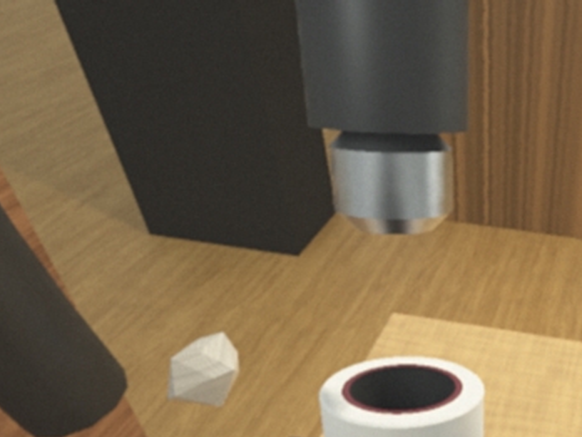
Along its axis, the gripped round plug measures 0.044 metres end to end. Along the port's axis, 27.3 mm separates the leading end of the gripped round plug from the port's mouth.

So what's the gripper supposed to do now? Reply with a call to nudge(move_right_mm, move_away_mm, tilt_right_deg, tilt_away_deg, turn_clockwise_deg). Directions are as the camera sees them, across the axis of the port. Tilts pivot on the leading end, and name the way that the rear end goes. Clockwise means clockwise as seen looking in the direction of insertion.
nudge(0.0, 0.0, 0, 0, 0)
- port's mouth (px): [403, 387]
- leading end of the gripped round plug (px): [395, 226]
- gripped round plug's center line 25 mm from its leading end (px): [386, 39]
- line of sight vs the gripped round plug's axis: 79°
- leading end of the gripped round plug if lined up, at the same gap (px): [395, 226]
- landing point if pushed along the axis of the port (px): [403, 387]
